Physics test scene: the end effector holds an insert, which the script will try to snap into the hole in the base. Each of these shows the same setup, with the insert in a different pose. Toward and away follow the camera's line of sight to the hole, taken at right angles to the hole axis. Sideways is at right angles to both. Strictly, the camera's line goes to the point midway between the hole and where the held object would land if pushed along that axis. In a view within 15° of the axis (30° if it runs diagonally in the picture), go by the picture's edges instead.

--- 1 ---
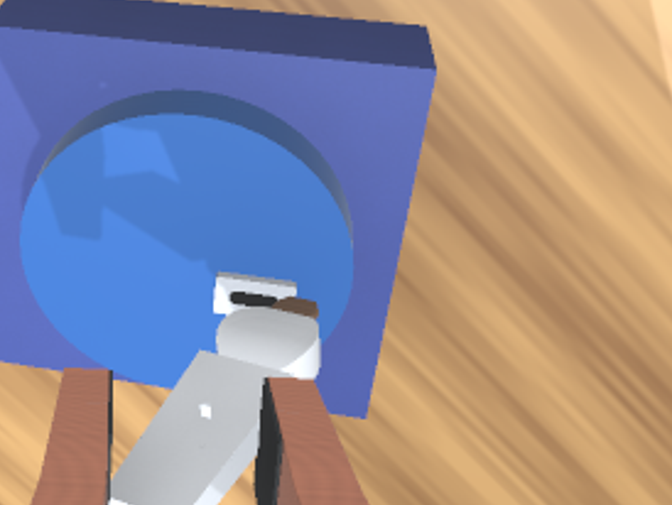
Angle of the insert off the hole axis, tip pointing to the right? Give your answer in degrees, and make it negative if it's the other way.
+21
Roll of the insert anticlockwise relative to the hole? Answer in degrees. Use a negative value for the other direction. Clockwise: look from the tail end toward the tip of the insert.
+9
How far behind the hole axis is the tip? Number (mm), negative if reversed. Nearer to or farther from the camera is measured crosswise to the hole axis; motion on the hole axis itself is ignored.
-3.0
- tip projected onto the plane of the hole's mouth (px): [302, 292]

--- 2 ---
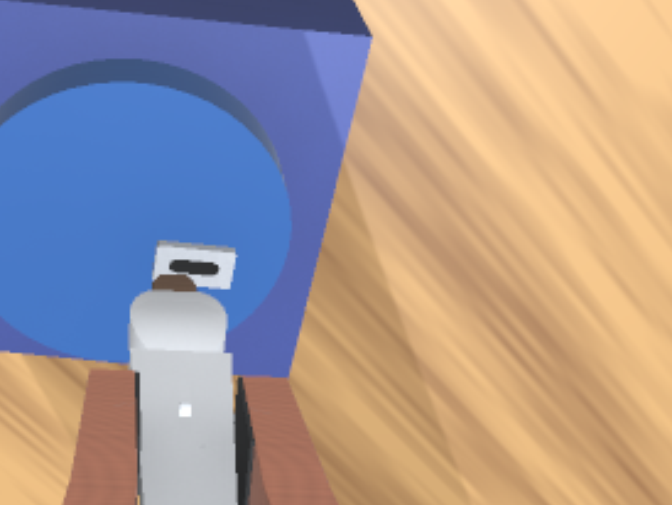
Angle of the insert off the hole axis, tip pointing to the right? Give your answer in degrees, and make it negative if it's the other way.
0
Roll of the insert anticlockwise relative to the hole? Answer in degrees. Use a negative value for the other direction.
+4
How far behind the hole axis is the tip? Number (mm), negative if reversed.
+0.4
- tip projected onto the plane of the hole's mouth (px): [173, 270]

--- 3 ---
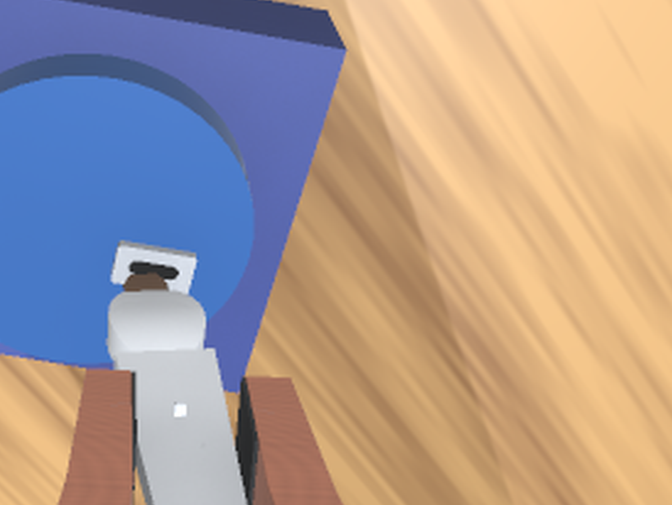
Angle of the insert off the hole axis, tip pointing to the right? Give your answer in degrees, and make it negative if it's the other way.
-7
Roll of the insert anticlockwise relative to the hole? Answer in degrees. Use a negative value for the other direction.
+9
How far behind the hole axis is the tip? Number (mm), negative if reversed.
+1.2
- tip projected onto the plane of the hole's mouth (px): [143, 275]

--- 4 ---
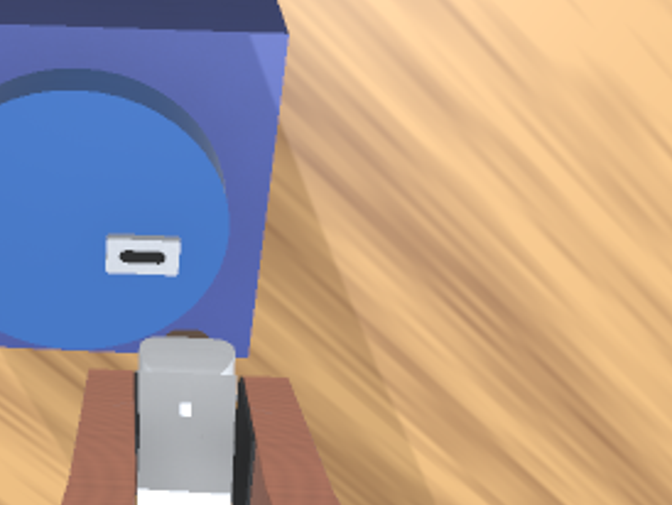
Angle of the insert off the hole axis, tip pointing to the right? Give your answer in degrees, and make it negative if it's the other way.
+3
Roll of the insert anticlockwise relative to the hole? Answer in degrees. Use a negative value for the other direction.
+3
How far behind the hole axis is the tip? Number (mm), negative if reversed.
+6.2
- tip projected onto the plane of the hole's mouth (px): [182, 277]

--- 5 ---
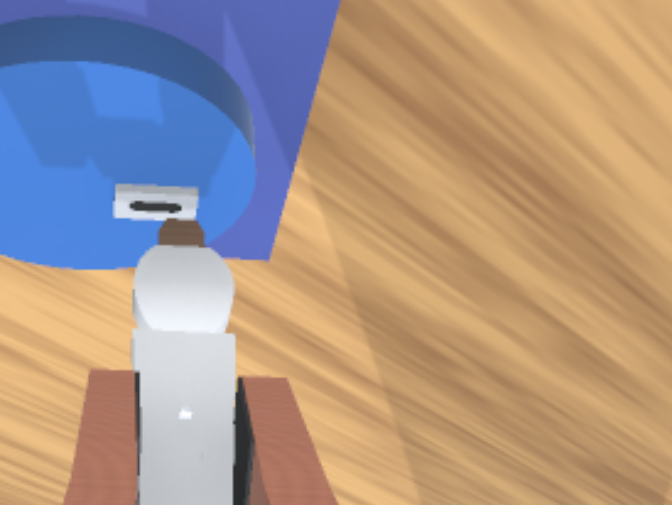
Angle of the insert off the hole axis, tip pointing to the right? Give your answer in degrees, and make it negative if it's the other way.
-1
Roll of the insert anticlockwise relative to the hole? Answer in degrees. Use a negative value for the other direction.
0
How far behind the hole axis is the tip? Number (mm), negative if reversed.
+0.5
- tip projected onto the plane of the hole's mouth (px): [181, 208]

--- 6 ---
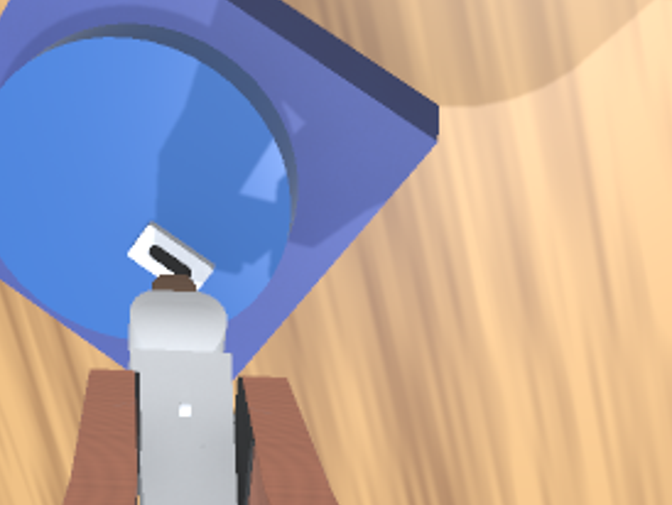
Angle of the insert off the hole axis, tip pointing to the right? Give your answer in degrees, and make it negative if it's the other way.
-18
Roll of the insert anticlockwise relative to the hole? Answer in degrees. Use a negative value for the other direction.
+28
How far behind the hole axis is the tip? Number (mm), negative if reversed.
+0.4
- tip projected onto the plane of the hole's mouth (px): [178, 268]

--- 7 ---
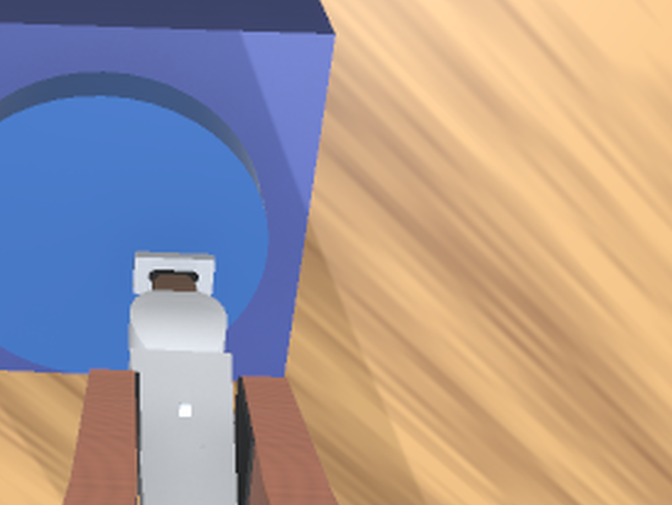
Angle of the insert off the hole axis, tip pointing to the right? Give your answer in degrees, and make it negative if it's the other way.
0
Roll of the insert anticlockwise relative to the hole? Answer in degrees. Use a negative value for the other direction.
0
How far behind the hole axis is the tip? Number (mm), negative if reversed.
0.0
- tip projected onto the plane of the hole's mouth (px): [173, 276]

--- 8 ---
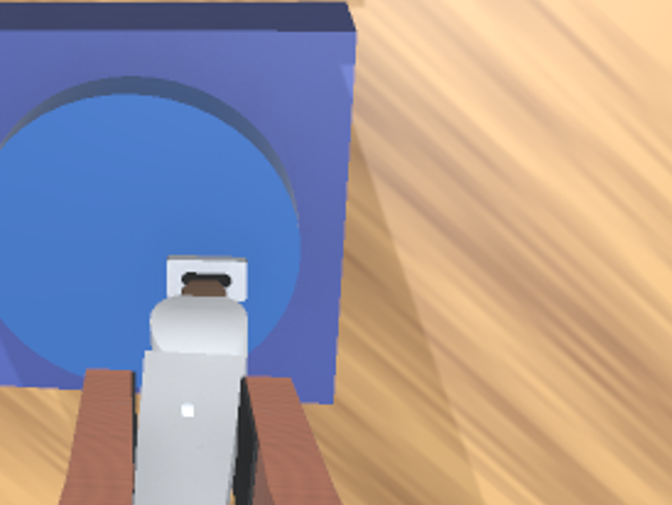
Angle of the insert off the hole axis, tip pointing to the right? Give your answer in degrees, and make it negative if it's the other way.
+2
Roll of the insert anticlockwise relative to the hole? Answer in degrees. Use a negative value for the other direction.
+2
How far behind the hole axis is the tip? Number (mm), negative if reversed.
0.0
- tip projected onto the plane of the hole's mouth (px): [205, 280]
